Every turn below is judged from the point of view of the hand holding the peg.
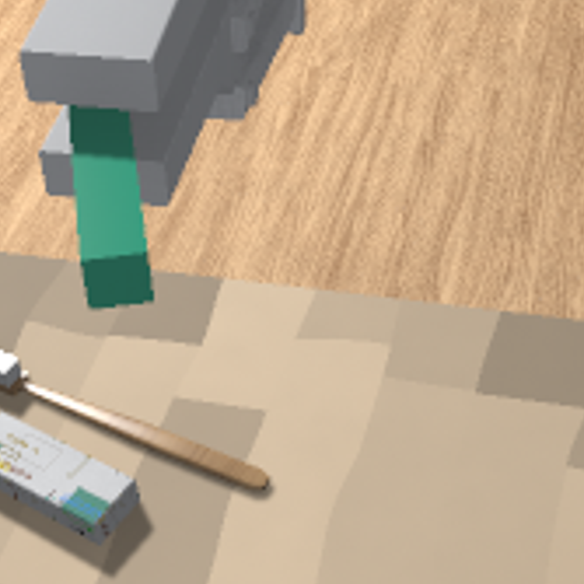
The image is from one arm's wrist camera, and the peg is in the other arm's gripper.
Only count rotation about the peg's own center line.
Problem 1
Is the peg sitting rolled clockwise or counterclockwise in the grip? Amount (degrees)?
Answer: 0 deg
